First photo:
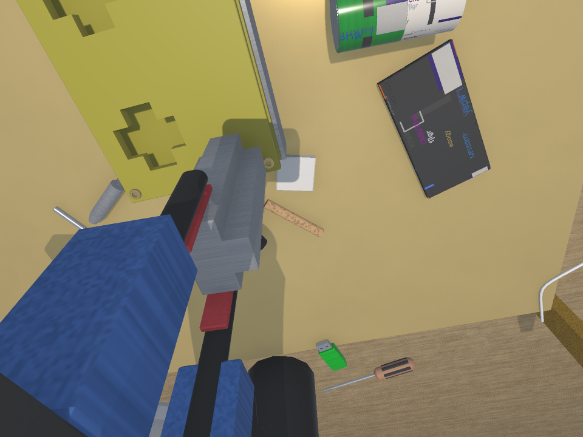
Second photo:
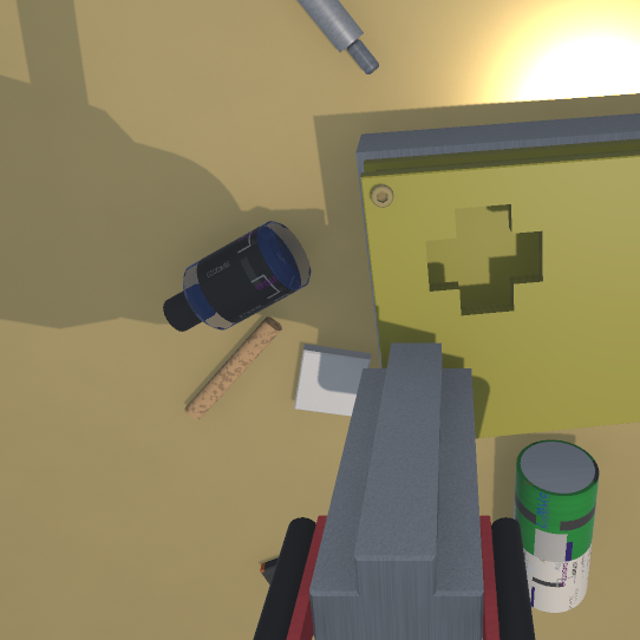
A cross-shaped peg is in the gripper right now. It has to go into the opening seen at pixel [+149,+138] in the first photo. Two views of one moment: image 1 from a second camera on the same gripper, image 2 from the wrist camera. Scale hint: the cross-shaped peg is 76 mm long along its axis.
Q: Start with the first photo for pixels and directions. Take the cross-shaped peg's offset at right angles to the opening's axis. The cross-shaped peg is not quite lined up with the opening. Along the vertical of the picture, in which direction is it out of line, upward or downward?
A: Downward
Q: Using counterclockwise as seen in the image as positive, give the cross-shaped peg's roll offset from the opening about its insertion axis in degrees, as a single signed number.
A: -3
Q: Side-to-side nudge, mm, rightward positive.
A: -42.7 mm
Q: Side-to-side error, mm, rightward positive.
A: 42.7 mm
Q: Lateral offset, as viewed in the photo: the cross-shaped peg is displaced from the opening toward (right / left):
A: Right
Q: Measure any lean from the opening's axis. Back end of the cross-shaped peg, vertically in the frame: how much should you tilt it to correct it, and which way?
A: 4°, up
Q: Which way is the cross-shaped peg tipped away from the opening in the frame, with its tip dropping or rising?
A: rising
